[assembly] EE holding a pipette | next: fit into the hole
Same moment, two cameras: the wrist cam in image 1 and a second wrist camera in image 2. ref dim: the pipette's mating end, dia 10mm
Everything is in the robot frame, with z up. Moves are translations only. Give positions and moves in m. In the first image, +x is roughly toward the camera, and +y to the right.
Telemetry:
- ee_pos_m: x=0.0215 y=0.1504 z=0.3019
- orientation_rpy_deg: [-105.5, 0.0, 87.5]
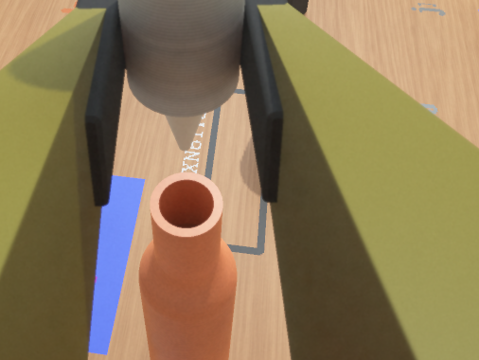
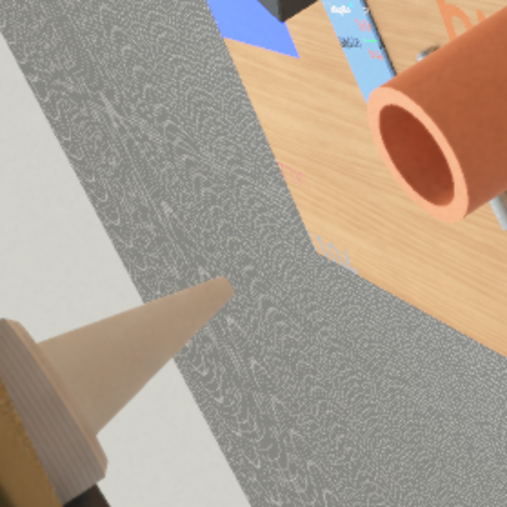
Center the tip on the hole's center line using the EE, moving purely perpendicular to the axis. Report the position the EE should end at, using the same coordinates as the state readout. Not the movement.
x=0.0197 y=0.1506 z=0.3019

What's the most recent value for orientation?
[-105.5, 0.0, 87.5]
